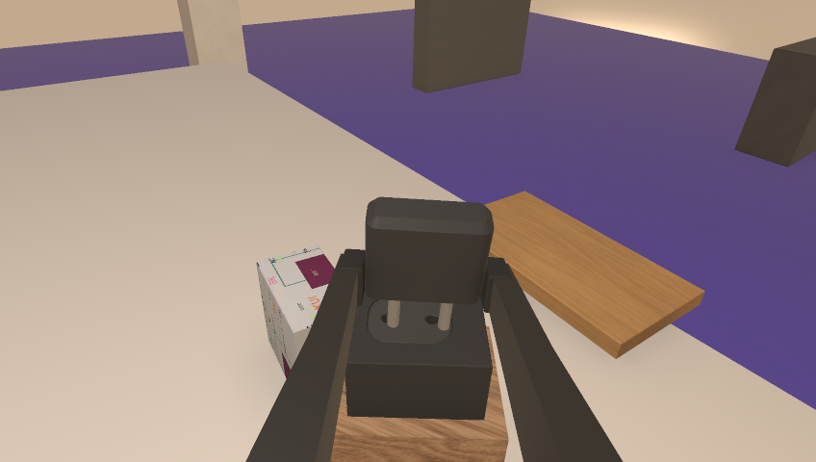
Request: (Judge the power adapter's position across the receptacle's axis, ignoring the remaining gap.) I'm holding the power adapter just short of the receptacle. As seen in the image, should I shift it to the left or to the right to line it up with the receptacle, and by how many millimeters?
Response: To the left, 3.5 mm
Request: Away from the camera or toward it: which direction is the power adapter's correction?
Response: Away from the camera.
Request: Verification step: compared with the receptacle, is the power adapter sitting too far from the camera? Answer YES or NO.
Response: NO
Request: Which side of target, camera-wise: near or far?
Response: Near.
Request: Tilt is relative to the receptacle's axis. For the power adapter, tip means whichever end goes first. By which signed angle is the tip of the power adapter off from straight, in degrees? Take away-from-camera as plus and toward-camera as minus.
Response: +6°
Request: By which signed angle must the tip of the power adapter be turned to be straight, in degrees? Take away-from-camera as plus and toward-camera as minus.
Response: -6°
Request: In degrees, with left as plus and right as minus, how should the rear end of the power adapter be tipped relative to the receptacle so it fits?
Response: +2°
